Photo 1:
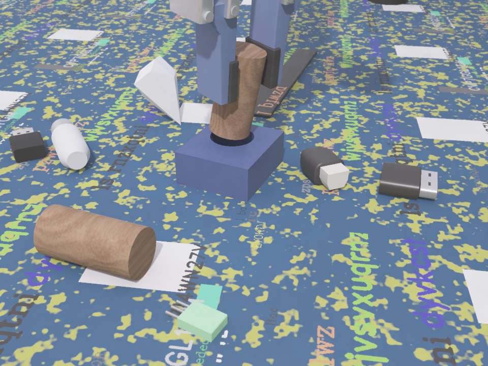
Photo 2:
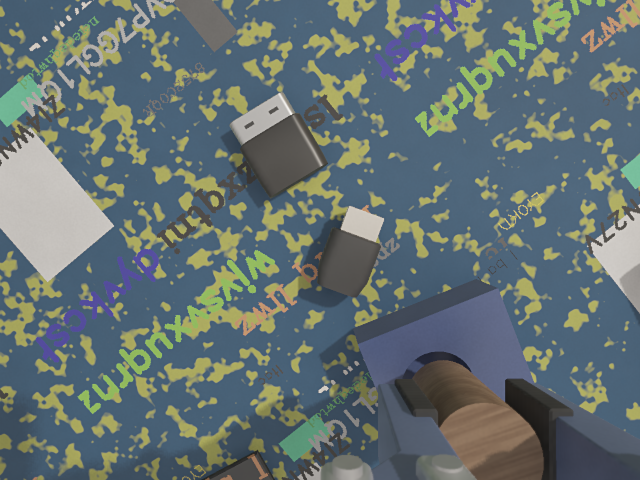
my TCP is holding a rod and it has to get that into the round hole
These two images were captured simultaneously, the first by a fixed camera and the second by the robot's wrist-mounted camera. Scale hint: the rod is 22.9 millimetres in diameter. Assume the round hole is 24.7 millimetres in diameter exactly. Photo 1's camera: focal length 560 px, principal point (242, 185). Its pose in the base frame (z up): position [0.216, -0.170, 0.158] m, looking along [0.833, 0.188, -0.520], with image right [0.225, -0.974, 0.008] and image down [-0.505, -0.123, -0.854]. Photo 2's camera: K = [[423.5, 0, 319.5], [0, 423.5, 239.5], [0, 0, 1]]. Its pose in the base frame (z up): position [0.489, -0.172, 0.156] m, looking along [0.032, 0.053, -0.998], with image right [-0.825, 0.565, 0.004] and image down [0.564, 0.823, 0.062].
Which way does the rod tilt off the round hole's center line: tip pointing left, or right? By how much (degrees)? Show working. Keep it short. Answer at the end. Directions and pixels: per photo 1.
Tip at (229, 129)
30 mm back along its center line: (239, 79)
If it were straight, that would be at (229, 77)
The difference has a component of 9.8 px right
At about 1.9 px/mm, that's 9.8 / 1.9 = 5.2 mm
Its tail end leans asin(5.2 / 30) = 10° that way, so its tip points left
So: Left, 10°

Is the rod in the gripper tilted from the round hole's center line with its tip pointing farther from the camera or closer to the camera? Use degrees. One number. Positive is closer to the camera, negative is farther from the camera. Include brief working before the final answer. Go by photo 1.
Tip at (229, 129)
30 mm back along its center line: (239, 79)
If it were straight, that would be at (229, 77)
The difference has a component of 0.9 px closer to the camera
At about 0.68 px/mm, that's 0.9 / 0.68 = 1.3 mm
Its tail end leans asin(1.3 / 30) = 2° that way, so its tip points farther from the camera
So: -2
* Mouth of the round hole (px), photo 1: (232, 136)
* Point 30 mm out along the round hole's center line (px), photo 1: (232, 85)
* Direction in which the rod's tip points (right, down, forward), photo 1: [-0.18, 0.82, 0.55]
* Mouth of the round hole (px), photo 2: (438, 387)
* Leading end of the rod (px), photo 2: (444, 396)
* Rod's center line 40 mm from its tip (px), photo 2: (478, 446)
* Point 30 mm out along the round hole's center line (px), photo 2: (470, 435)
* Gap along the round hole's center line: 4.1 mm
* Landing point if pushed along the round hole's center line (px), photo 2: (440, 391)
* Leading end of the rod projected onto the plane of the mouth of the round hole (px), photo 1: (229, 136)
